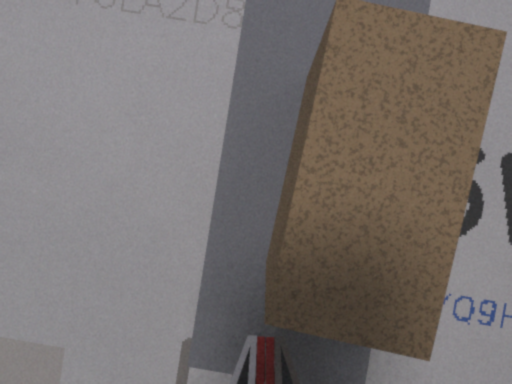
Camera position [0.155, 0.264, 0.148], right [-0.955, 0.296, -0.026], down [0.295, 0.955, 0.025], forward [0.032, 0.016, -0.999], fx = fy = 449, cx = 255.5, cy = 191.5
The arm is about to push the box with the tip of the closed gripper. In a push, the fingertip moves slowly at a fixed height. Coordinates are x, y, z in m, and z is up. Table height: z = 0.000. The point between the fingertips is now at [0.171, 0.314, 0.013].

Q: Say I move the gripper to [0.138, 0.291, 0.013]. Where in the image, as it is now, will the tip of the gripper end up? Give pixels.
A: [346, 249]

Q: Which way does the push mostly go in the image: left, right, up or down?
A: up

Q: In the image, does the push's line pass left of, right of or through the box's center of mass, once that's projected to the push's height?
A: Right of it

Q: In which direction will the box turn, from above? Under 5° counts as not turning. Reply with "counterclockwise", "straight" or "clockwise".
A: counterclockwise
